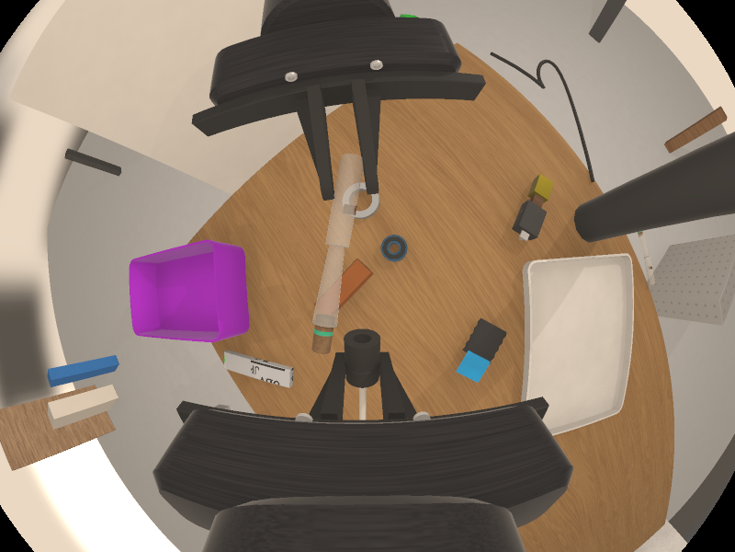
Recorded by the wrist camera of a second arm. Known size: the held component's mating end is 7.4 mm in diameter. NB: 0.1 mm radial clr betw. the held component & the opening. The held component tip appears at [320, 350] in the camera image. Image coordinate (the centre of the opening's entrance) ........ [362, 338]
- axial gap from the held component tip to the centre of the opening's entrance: 1.3 mm
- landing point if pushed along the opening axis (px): [321, 353]
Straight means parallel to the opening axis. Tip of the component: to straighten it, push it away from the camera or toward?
Away
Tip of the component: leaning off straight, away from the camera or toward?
Toward
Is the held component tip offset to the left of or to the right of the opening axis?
left
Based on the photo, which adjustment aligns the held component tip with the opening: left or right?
right
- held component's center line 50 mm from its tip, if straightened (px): [310, 221]
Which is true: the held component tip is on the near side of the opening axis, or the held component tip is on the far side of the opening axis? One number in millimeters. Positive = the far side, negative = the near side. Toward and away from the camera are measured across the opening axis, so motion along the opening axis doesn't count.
-9.9
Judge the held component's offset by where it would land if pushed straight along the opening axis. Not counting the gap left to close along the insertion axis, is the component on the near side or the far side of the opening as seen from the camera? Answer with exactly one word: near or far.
near
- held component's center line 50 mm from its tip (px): [340, 223]
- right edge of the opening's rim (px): [370, 337]
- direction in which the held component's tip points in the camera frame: [-0.16, 0.98, 0.05]
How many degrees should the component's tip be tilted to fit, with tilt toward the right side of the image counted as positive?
12°
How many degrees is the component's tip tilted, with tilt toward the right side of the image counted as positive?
-12°
